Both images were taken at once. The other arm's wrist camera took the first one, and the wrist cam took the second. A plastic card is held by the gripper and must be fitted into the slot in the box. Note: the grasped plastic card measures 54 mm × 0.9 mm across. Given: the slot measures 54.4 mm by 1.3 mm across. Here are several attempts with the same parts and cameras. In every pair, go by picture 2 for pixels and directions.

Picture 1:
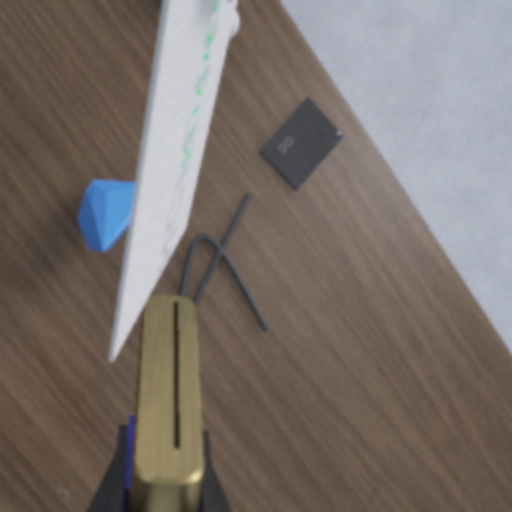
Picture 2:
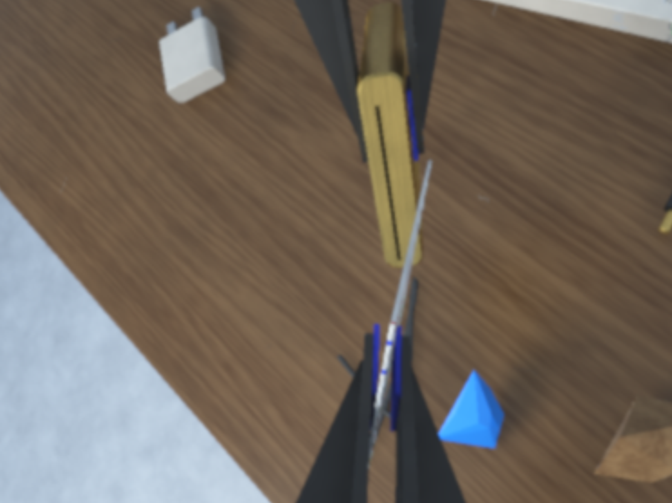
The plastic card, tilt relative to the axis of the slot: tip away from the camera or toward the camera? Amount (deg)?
Away, 6.6°
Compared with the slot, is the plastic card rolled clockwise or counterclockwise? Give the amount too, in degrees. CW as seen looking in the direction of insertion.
Clockwise, 15.4°
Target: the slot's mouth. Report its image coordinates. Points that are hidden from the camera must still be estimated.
(389, 190)
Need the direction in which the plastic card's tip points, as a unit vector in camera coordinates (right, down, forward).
[0.21, -0.61, 0.77]

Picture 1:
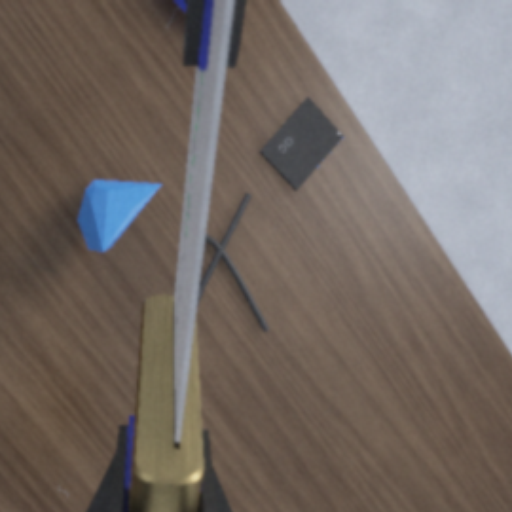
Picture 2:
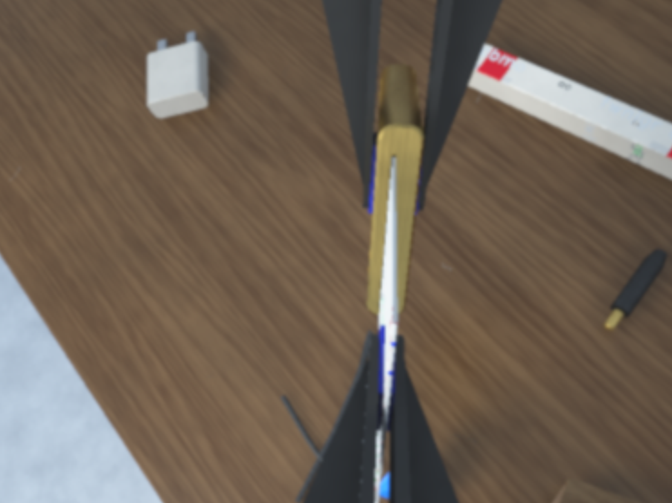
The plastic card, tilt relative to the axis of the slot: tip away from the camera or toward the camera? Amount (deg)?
Away, 0.2°
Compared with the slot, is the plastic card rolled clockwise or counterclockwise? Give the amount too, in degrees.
0.0°
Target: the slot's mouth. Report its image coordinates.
(387, 237)
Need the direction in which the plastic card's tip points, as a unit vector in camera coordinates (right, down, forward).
[0.08, -0.62, 0.78]

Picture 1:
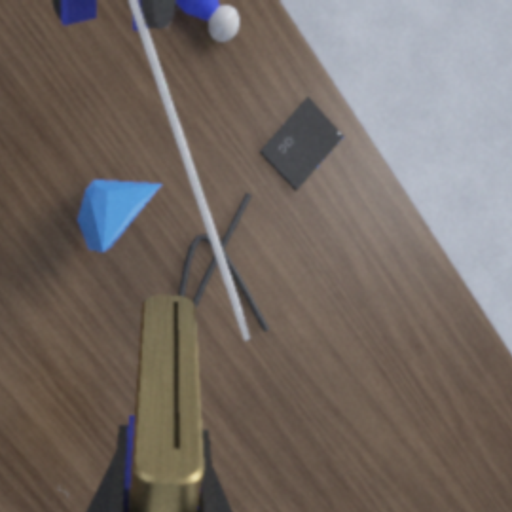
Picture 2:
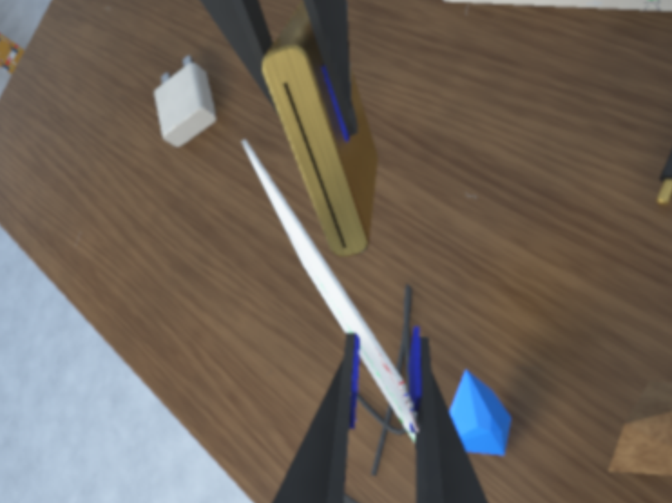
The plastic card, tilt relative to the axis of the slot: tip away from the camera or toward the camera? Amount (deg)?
Toward, 2.5°
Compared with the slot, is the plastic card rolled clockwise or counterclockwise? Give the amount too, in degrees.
Counterclockwise, 0.3°
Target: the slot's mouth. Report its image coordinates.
(317, 172)
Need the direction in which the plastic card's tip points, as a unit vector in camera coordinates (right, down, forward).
[-0.42, -0.73, 0.53]
